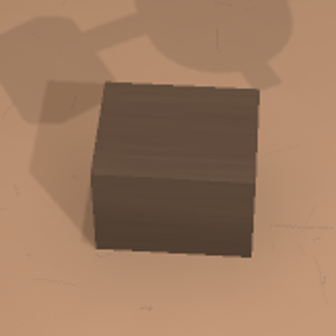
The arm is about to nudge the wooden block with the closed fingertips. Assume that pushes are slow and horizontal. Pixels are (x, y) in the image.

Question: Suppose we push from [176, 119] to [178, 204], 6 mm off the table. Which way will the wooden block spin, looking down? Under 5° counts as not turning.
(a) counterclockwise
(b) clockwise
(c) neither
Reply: c
